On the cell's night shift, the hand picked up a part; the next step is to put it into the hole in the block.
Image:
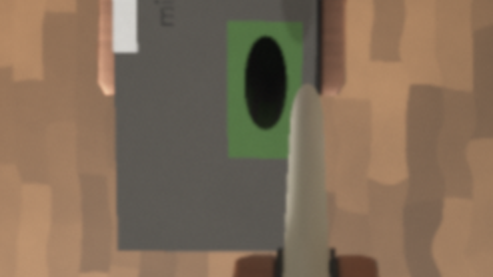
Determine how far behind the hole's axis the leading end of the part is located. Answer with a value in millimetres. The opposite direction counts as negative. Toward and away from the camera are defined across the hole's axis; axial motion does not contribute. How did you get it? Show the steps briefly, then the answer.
Tip at [307, 125], hole at [265, 83]
Gap along the axis ≈ 8.8 mm
Pushed straight in, it lands at [307, 103]
Its miss has a component of 17.9 px away from the viewer
Scale that way ≈ 6.68 px/mm
Offset = 17.9 / 6.68 = 2.7 mm
So: 2.7
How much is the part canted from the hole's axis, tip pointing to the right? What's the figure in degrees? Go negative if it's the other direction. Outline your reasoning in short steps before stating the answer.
Tip at [307, 125]
30 mm back along its center line: [306, 221]
If it were straight, that would be at [306, 225]
The difference has a component of 0.0 px to the left
At about 9.15 px/mm, that's 0.0 / 9.15 = 0.0 mm
Its tail end leans asin(0.0 / 30) = 0° that way
So: 0
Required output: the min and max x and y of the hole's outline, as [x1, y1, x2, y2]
[244, 36, 287, 129]
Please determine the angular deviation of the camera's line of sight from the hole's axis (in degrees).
19°
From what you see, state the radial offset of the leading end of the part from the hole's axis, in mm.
6.7 mm
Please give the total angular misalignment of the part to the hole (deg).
1°
